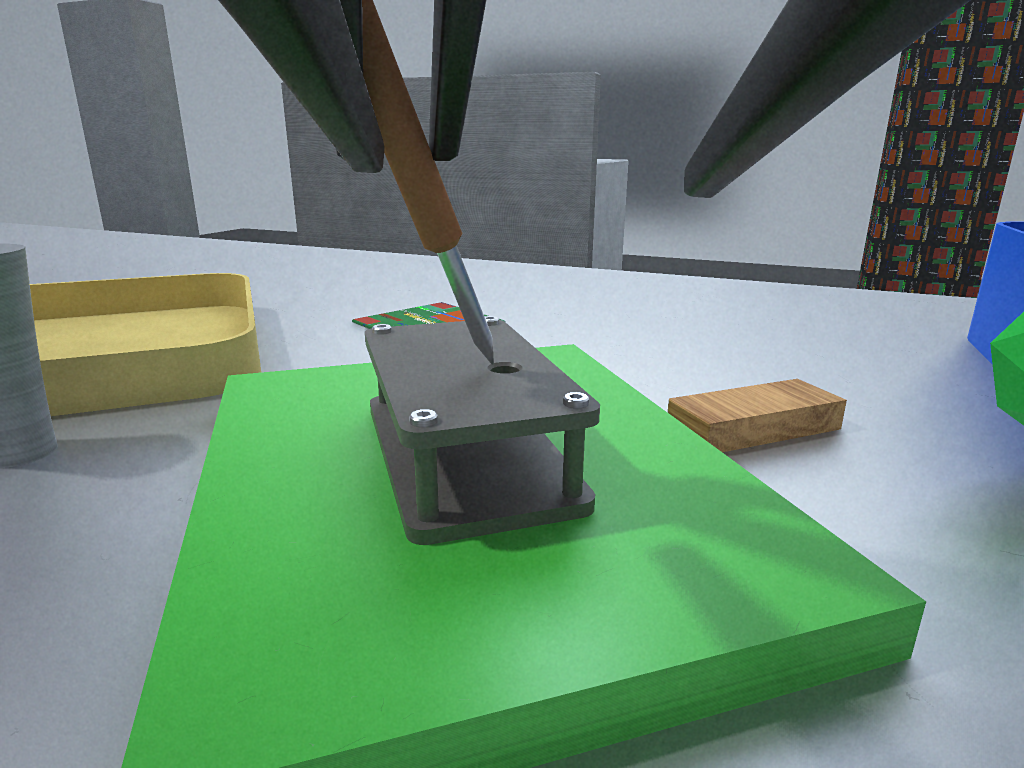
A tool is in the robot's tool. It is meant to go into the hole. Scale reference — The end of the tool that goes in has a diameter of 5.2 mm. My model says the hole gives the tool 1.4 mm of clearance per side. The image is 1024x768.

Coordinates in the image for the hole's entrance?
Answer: (504, 367)

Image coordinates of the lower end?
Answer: (492, 363)

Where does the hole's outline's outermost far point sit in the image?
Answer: (504, 362)

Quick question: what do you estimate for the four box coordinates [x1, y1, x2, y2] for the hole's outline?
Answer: [490, 362, 519, 372]

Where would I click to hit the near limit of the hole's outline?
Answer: (505, 372)

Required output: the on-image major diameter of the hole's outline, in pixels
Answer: 29 px

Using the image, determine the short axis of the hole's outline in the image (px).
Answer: 9 px

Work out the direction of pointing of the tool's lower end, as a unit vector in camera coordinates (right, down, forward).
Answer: [0.32, 0.82, 0.48]

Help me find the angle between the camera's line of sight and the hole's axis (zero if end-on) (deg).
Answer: 71°

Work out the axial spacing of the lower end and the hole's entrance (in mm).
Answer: 1 mm

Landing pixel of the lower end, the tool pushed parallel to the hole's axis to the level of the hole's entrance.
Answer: (492, 368)

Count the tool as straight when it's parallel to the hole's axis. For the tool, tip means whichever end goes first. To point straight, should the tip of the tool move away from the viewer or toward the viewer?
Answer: toward

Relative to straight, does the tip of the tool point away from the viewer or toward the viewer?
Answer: away

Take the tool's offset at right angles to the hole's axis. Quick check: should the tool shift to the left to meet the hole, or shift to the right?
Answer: It should shift to the right.

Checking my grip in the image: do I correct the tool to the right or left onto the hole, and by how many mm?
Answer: Right, 3 mm

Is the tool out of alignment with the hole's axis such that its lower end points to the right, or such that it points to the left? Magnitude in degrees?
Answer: Right, 19°

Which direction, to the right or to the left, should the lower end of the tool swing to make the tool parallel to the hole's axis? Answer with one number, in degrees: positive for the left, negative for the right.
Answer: 19

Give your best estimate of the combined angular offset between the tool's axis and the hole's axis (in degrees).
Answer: 21°
